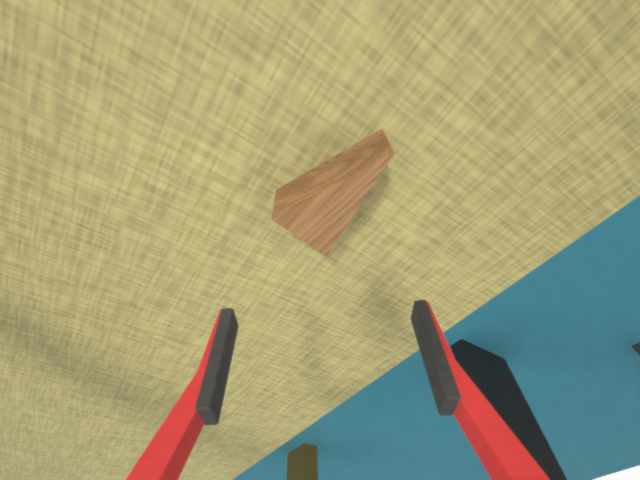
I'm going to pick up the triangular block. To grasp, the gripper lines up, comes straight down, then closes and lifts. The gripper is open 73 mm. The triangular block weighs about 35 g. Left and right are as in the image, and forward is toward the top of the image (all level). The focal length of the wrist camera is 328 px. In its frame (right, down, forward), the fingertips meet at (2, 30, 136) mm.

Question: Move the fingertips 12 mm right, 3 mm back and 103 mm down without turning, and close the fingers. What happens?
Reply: A finger hits the triangular block on the way in.

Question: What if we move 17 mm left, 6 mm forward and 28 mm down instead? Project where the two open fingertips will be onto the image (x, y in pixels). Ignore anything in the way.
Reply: (209, 260) and (364, 253)

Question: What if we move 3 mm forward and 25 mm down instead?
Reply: (244, 269) and (399, 262)

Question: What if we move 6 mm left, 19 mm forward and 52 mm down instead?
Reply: (236, 210) and (381, 204)

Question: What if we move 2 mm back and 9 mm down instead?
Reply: (240, 303) and (406, 297)
